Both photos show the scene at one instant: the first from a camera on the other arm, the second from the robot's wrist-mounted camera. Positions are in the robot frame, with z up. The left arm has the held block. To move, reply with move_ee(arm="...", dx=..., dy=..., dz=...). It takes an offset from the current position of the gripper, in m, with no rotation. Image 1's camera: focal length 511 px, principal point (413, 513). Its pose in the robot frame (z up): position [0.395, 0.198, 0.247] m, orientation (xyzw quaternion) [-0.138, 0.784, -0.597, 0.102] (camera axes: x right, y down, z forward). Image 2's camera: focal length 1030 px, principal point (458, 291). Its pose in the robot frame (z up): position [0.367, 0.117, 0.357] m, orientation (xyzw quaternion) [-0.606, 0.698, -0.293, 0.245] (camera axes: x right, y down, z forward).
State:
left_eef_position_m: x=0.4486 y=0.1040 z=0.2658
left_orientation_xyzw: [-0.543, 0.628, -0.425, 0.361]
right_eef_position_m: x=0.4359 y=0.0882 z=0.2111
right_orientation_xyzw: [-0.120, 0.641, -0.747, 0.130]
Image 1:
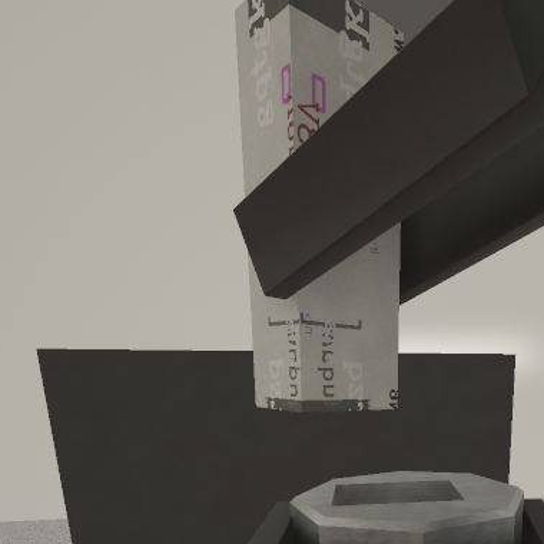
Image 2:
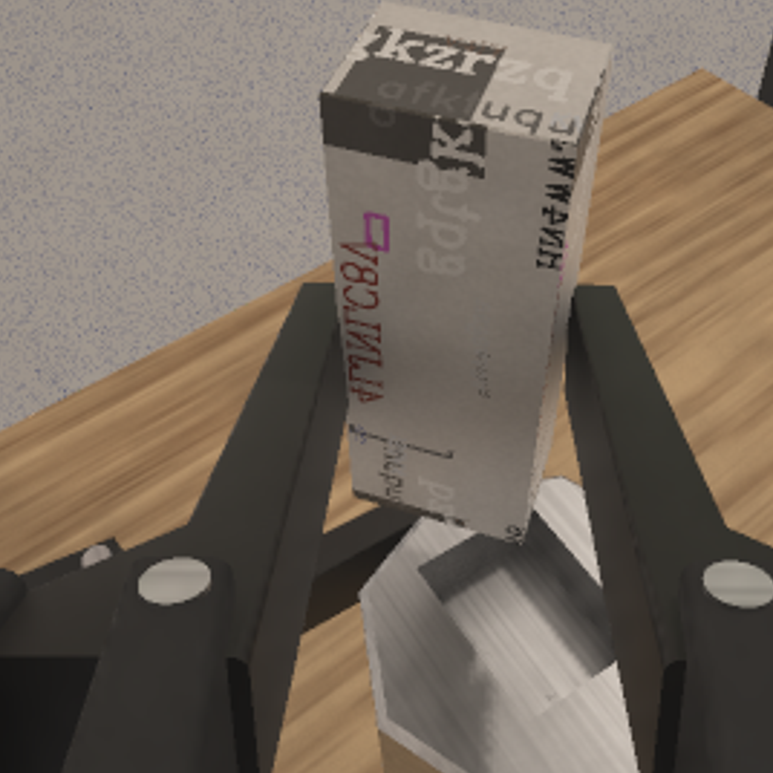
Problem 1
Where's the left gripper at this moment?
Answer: x=0.4486 y=0.1040 z=0.2658
